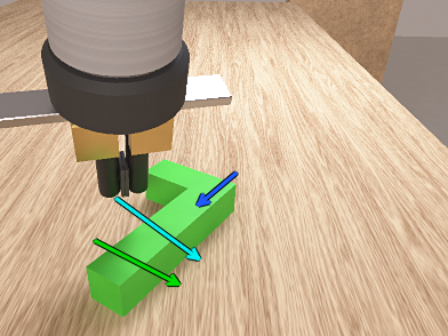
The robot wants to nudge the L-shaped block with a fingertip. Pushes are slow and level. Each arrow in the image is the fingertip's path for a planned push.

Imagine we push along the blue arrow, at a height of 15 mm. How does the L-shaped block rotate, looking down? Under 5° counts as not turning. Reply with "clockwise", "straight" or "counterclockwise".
straight
